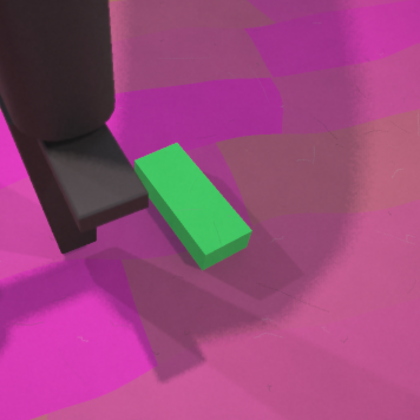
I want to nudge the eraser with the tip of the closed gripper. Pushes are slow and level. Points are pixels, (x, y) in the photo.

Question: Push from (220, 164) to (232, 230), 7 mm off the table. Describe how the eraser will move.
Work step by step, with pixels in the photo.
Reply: In the photo, it goes mostly down.
The center of mass is at (188, 202).
The push's line passes right of the center of mass.
Pushing down, right of the center of mass, turns it clockwise.
Answer: It slides, and turns clockwise by about 15° (seen from above).
